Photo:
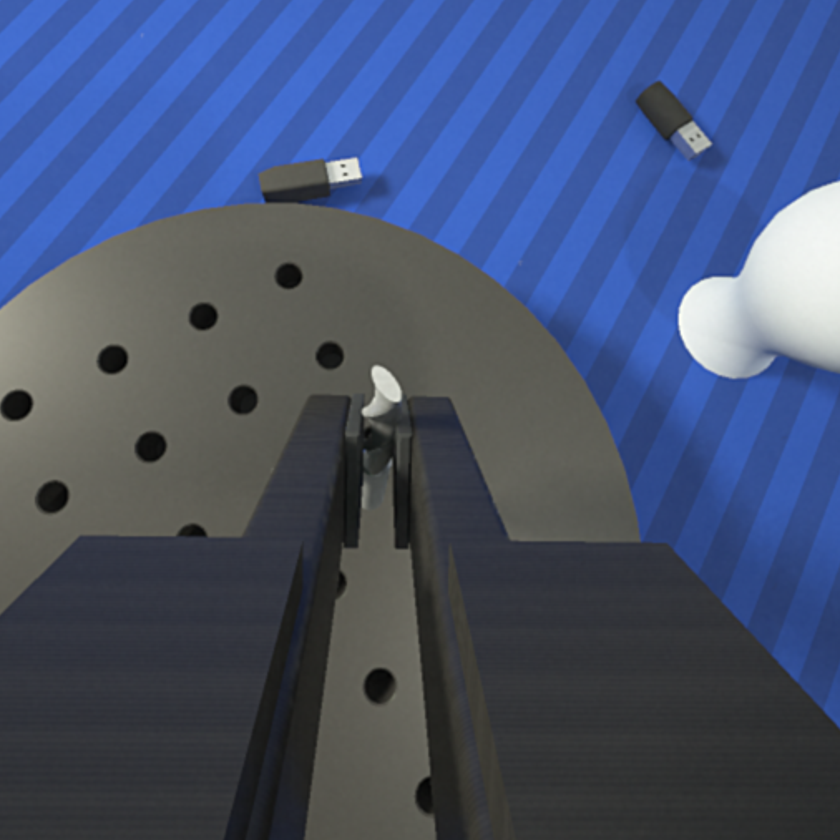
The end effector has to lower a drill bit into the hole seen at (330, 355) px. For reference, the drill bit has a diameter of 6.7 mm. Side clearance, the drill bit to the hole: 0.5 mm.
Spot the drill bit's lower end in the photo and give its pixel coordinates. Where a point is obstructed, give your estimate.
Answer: (370, 496)

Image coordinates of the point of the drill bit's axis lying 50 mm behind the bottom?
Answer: (380, 424)

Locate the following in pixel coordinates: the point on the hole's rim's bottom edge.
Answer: (330, 369)

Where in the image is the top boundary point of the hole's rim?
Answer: (331, 342)

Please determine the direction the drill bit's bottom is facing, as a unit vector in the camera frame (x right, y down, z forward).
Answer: [-0.07, 0.52, 0.85]

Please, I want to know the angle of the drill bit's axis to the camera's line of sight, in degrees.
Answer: 14°

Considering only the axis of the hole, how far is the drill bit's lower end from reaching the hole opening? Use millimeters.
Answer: Can't tell exactly when looking along the axis: roughly 5 to 22 mm. A look from the side would settle it.

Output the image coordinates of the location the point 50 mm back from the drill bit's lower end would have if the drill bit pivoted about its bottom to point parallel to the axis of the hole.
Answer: (380, 511)

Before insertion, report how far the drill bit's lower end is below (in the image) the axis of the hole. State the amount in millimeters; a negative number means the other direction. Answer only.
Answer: +36.7

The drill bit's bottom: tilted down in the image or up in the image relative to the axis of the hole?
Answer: down

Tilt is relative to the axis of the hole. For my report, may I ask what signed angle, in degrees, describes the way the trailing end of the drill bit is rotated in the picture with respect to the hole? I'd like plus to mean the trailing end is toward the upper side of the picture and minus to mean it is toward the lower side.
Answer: +16°
